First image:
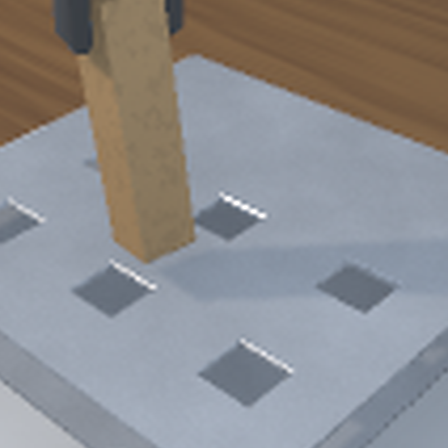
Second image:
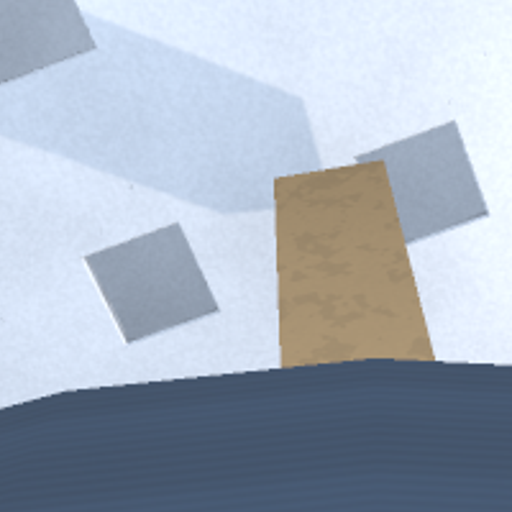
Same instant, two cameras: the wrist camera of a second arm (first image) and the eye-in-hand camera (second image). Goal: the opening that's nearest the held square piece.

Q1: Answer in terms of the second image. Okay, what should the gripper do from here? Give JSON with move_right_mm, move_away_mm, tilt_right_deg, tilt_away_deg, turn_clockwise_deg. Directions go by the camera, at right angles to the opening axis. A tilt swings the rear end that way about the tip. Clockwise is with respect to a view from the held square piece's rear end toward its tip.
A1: {"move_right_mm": 11.2, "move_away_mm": 0.1, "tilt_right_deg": -4, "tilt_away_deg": -7, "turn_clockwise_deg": -12}
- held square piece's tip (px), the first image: [154, 242]
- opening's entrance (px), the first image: [111, 289]
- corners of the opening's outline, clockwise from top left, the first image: [69, 289], [112, 263], [154, 288], [110, 316]
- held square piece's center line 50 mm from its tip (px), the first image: [119, 30]
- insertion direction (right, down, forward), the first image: [0.03, 0.76, 0.65]
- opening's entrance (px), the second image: [422, 187]
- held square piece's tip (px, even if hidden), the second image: [337, 215]
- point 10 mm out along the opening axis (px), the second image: [426, 212]
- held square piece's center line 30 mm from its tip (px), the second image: [356, 349]
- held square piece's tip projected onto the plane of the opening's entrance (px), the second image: [338, 191]
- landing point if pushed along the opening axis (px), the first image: [155, 274]
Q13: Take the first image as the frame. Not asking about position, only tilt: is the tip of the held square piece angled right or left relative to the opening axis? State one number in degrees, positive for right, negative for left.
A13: +7
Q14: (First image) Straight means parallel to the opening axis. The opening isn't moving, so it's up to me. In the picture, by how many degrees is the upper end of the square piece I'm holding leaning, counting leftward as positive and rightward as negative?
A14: 7°
